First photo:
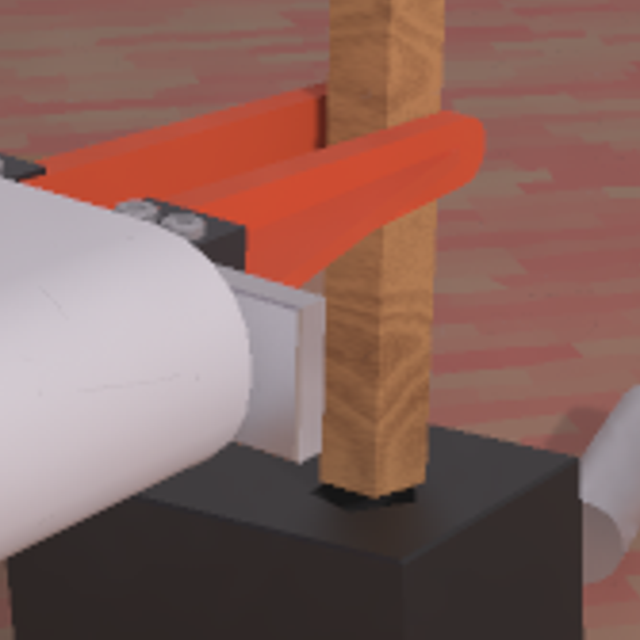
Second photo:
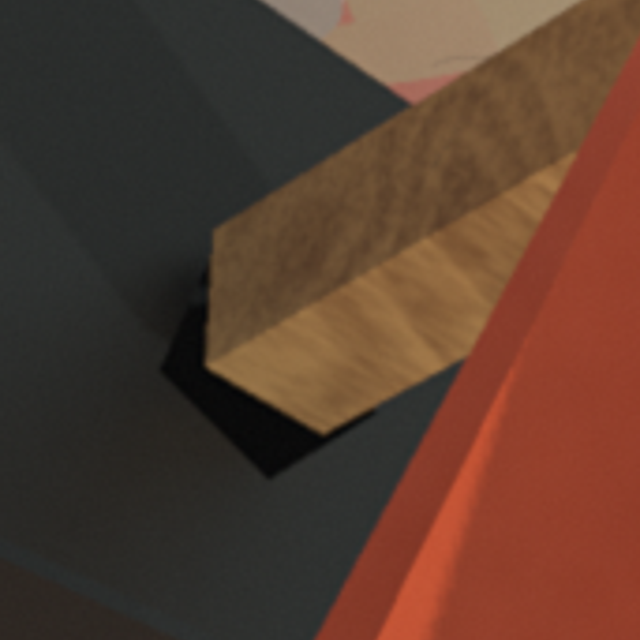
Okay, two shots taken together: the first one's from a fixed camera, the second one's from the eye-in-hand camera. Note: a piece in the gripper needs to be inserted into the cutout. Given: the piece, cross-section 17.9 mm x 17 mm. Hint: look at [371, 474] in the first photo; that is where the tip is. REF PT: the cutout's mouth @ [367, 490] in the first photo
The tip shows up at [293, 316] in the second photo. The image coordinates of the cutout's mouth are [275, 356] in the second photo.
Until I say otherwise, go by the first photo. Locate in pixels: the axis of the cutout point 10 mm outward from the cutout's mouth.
[364, 436]
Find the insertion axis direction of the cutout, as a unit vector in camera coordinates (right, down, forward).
[-0.05, 0.91, 0.41]
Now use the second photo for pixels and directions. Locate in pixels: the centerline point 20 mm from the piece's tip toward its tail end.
[472, 212]
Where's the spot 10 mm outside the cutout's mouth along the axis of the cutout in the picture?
[353, 301]
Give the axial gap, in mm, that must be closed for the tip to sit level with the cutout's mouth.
2.1 mm
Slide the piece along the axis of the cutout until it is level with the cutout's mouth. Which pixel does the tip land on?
[277, 328]
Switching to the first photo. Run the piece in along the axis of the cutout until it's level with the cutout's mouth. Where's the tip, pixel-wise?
[372, 485]
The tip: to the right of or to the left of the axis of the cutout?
Right
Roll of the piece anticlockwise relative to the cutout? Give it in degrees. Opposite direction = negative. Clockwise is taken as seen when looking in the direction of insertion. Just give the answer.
20
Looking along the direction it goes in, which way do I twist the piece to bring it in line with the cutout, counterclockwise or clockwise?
Twist it 20° clockwise.
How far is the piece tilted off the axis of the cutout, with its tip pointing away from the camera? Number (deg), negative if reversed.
3
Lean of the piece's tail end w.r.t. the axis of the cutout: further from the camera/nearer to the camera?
Nearer
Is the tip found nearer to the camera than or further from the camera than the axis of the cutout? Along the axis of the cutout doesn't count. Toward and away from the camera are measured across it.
Further
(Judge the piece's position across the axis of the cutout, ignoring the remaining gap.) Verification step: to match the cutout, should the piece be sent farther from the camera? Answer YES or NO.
NO
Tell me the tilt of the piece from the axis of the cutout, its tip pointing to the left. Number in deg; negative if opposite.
4
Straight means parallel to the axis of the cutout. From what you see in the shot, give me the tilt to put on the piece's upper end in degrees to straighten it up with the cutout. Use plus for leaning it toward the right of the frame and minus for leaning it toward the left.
-4°
